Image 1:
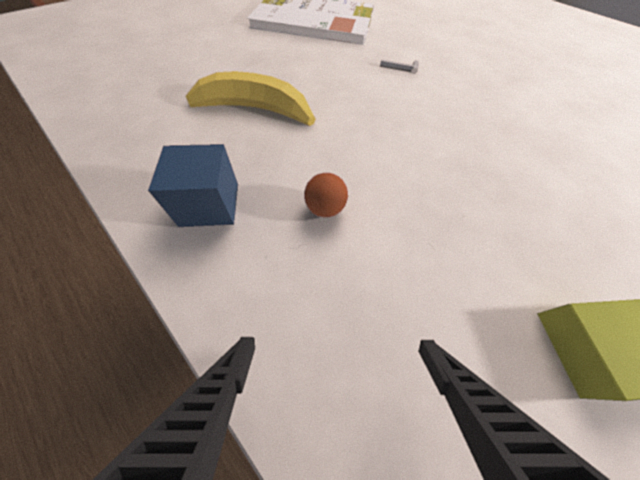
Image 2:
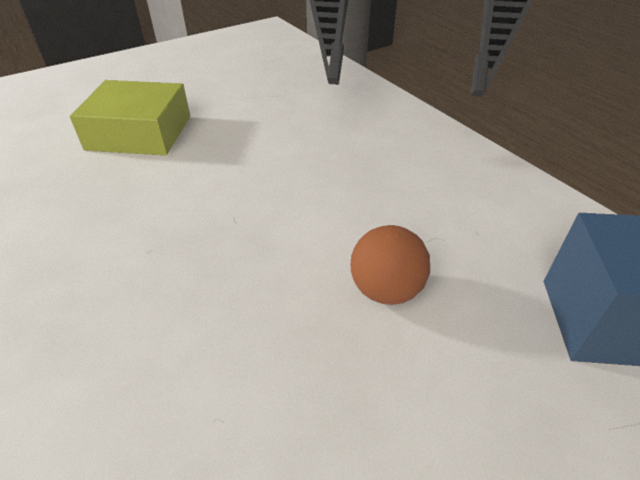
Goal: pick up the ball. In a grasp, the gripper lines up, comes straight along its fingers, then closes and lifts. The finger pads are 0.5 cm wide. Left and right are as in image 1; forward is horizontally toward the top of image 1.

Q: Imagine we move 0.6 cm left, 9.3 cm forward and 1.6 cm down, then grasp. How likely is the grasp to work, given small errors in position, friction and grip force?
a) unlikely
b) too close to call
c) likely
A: a

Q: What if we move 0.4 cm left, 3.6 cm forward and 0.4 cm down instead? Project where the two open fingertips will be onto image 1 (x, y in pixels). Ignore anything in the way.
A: [257, 275] and [396, 278]

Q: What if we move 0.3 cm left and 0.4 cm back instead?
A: [248, 352] and [415, 354]

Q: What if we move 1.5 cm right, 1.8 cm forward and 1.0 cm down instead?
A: [290, 311] and [432, 314]
